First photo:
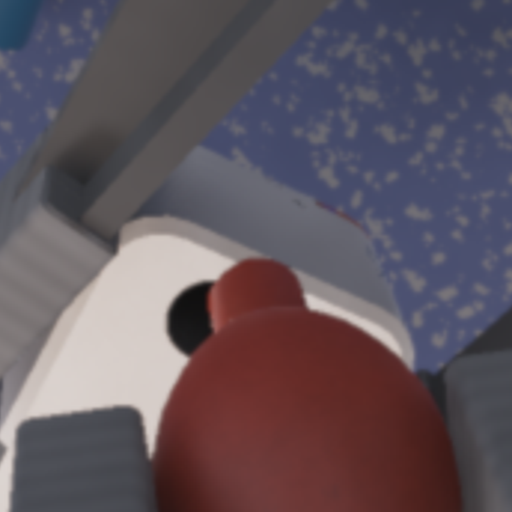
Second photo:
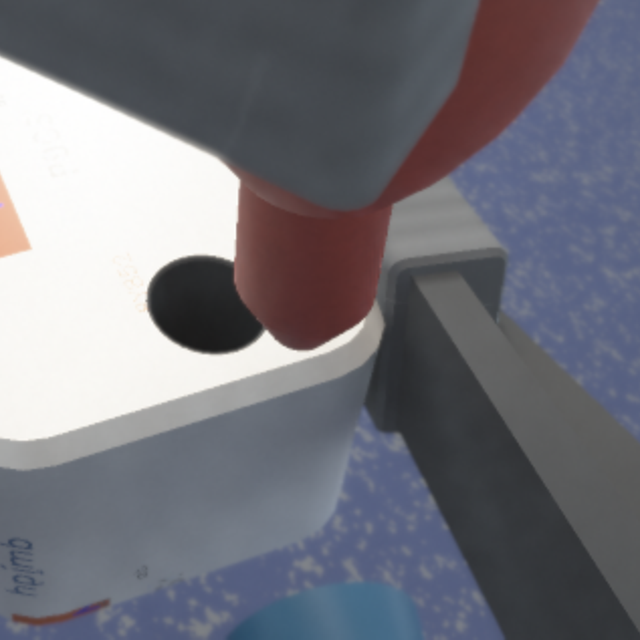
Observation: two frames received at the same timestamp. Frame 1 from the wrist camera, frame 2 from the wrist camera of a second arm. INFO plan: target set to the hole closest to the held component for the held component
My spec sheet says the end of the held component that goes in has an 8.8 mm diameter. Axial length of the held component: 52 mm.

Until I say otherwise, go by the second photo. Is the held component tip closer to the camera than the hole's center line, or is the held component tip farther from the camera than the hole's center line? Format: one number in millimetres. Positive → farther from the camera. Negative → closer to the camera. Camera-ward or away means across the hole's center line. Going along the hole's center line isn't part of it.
-7

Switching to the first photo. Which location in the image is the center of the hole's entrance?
[212, 321]

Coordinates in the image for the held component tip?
[250, 276]

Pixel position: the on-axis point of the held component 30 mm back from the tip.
[296, 452]

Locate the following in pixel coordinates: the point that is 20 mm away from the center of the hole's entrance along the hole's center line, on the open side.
[228, 422]

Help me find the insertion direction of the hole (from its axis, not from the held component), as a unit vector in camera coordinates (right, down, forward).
[-0.10, -0.46, 0.88]

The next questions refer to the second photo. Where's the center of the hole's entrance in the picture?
[207, 302]

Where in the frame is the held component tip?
[297, 326]

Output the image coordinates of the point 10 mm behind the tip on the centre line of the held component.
[310, 225]

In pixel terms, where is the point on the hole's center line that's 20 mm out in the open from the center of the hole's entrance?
[225, 115]

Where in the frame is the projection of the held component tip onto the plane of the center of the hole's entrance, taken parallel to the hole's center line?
[284, 398]

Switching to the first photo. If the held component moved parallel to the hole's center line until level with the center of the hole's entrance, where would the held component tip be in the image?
[242, 240]

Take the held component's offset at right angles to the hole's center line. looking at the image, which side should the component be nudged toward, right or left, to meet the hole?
left

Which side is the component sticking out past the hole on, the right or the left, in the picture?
right
